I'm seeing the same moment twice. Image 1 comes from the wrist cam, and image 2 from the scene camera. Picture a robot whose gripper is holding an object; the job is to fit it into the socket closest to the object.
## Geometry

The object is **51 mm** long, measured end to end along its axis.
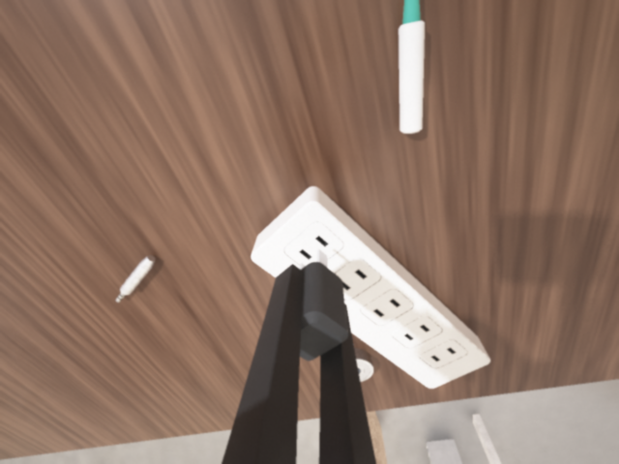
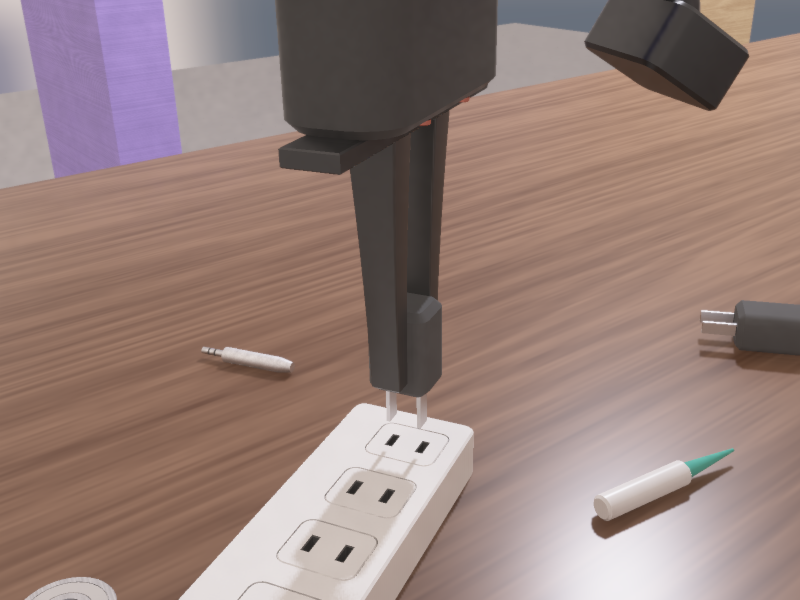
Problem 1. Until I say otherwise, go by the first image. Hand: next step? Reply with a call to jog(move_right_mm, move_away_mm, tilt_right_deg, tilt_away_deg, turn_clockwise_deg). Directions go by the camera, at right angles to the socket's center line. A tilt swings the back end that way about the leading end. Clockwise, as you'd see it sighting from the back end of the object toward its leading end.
jog(0.0, 0.0, 0, 0, 0)
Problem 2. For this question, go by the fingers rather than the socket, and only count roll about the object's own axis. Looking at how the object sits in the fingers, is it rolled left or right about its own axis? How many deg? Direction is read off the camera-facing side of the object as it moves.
0°
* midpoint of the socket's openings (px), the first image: (313,248)
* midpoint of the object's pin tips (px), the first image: (313,259)
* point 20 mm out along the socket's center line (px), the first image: (313,271)
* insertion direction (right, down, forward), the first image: [0.02, -0.53, 0.85]
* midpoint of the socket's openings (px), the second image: (407,443)
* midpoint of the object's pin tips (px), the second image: (406,421)
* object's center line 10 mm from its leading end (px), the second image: (406,399)
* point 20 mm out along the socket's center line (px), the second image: (406,399)
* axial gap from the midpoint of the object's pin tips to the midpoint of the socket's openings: 10.3 mm
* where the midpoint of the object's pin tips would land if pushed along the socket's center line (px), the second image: (407,443)
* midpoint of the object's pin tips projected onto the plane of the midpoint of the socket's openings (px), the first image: (313,248)
